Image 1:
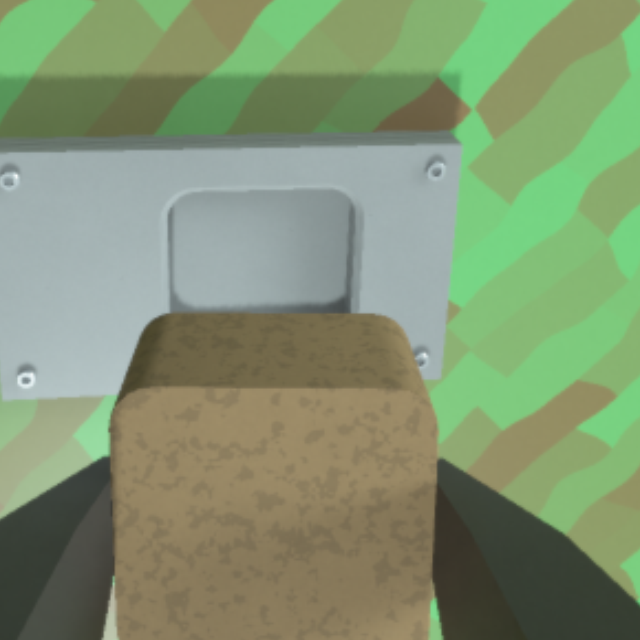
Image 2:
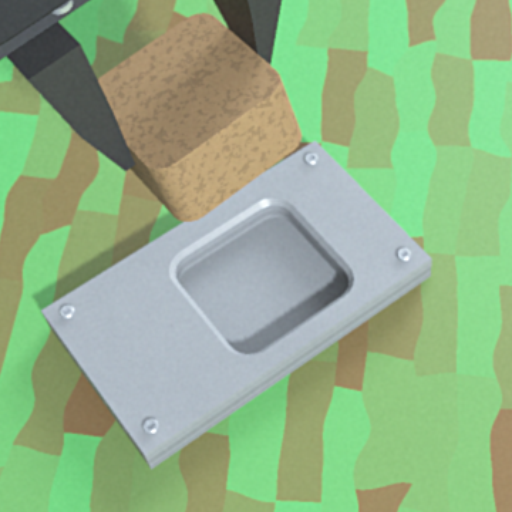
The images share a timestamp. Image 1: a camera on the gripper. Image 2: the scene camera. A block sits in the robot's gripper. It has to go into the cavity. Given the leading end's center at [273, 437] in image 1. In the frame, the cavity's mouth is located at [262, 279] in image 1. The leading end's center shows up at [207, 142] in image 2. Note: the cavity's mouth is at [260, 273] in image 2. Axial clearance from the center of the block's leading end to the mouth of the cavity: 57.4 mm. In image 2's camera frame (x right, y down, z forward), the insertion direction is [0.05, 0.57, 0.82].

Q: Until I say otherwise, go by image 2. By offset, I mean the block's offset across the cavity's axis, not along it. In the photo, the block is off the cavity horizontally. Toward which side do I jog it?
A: The right side

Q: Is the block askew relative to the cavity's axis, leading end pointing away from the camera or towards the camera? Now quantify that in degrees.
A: Towards, 3°

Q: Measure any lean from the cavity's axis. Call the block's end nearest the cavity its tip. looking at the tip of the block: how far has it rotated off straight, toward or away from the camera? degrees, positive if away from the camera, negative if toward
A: -3°

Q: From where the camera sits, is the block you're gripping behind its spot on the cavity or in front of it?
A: Behind

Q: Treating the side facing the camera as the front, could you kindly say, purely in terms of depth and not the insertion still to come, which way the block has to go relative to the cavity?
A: Toward the front

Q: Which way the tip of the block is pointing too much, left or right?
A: It points too much to the right.

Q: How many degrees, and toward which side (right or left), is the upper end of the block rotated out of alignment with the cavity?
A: 9° to the left

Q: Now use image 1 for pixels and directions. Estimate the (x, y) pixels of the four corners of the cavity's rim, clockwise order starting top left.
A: [166, 195], [358, 190], [349, 356], [170, 364]

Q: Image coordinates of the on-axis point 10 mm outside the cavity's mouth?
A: [267, 303]

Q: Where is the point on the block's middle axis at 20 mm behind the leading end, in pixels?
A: [272, 533]

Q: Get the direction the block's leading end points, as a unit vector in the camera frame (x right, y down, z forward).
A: [0.01, -0.19, 0.98]

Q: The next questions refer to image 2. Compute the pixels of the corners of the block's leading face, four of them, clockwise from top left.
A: [109, 145], [227, 62], [310, 138], [185, 229]

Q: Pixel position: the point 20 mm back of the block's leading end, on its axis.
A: [181, 88]

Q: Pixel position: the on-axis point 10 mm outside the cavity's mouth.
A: [256, 254]

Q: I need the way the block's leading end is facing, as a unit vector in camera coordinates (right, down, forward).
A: [0.21, 0.58, 0.79]

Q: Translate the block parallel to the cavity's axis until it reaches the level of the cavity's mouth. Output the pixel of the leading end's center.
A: [237, 268]

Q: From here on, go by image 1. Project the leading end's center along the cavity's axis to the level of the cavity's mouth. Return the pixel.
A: [242, 255]

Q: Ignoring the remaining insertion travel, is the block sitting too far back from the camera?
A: No.

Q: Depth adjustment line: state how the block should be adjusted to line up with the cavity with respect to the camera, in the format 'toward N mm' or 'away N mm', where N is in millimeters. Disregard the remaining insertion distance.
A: away 6.5 mm
